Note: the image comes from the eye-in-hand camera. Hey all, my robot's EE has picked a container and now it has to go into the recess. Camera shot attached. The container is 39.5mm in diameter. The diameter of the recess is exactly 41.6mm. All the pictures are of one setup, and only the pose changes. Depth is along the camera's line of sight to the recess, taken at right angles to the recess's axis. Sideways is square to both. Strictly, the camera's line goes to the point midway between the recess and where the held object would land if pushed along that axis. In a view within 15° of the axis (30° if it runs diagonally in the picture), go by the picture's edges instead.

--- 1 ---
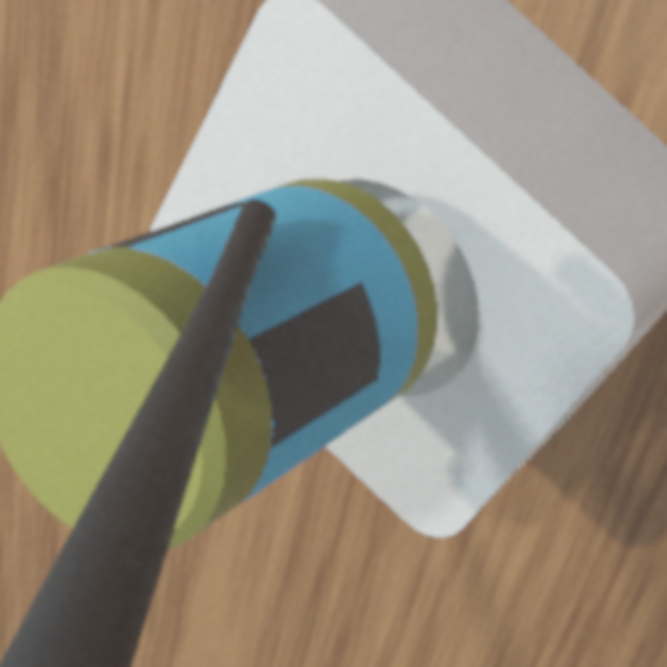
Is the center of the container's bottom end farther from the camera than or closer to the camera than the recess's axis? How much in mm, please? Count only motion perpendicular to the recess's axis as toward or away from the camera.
Closer, 6.0 mm
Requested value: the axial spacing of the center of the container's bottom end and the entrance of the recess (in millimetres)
14.9 mm

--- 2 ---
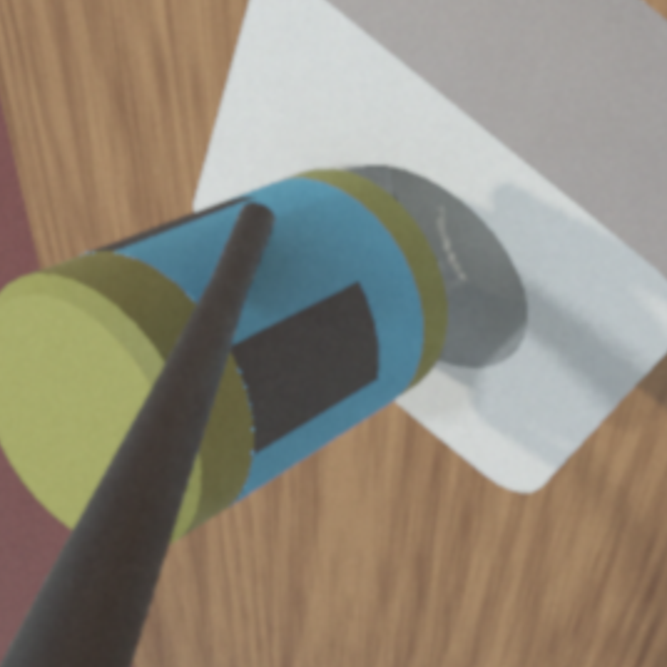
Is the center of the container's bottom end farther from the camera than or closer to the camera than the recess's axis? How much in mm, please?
Farther, 2.1 mm
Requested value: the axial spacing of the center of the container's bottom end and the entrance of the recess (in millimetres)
9.8 mm

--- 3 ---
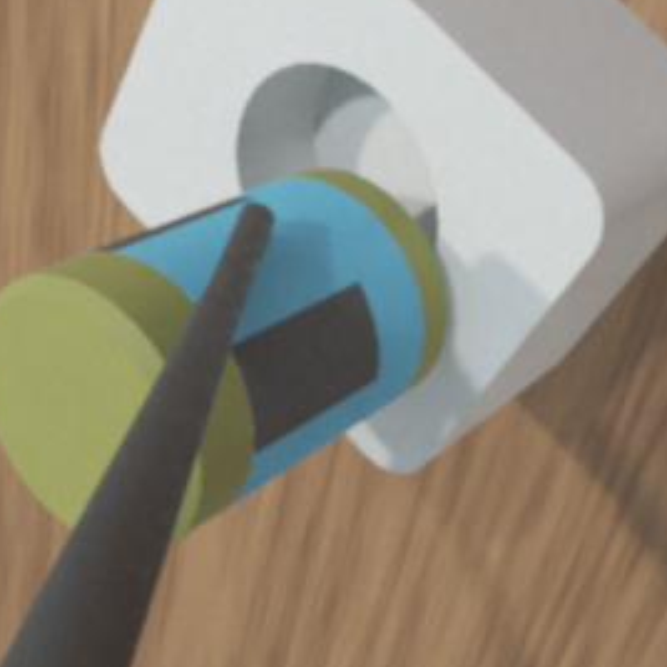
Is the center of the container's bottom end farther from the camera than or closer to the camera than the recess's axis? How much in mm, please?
Farther, 4.2 mm
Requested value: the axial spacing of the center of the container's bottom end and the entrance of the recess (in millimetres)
0.7 mm

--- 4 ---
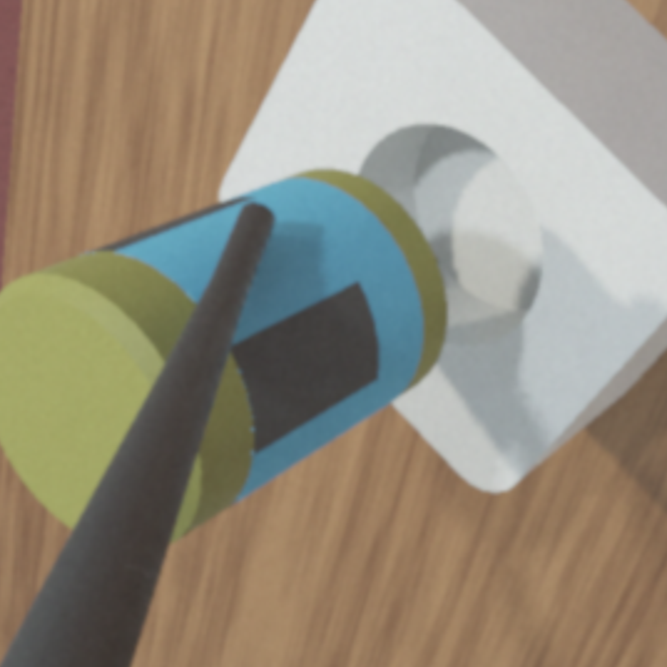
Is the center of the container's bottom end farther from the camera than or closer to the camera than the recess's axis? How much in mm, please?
0.0 mm
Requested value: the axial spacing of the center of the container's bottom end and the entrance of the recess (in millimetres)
25.4 mm
